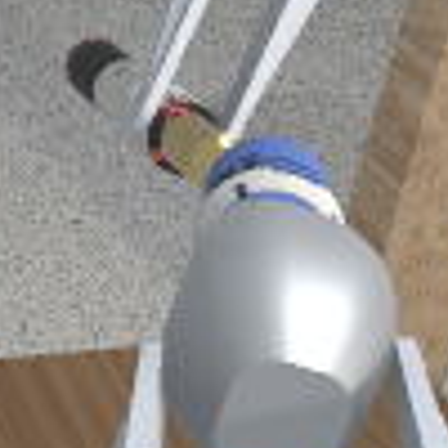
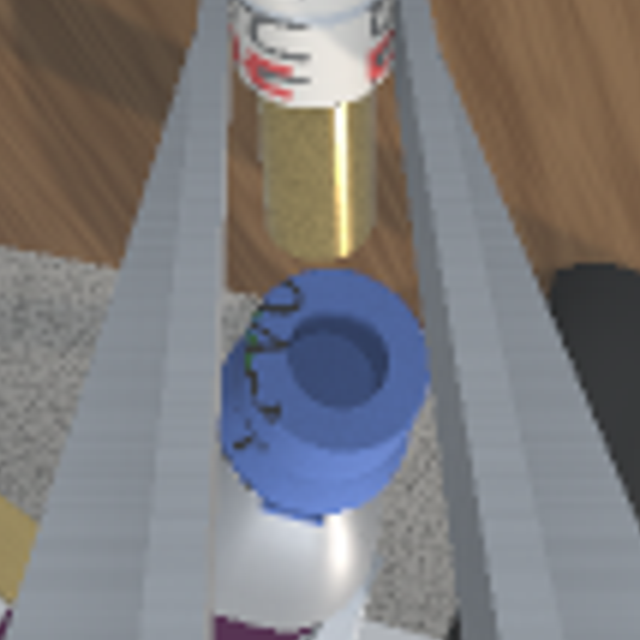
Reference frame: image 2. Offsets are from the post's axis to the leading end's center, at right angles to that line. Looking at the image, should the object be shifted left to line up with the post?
Yes
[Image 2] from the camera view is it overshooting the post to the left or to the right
to the right
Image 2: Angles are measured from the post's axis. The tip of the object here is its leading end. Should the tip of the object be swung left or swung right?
It should be swung left.
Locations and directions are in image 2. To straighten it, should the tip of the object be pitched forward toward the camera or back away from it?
The tip should be pitched back away from the camera.
